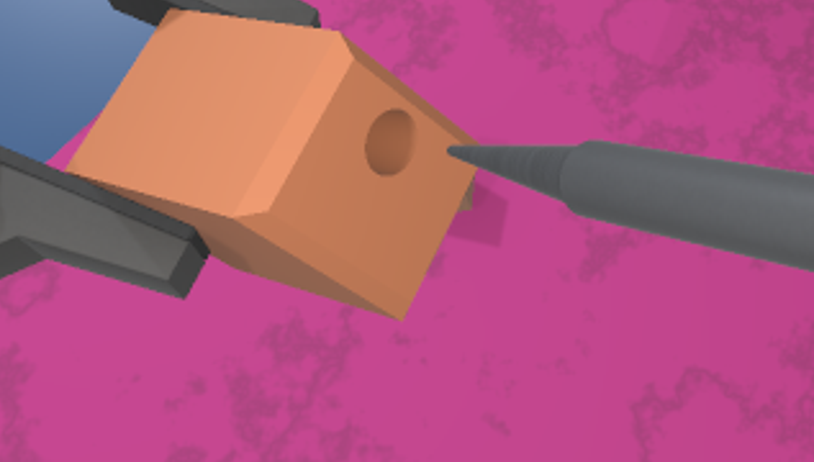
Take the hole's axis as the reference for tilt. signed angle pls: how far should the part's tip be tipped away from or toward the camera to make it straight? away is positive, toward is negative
-15°
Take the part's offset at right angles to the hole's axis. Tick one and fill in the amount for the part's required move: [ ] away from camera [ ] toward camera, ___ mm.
Toward camera, 1 mm
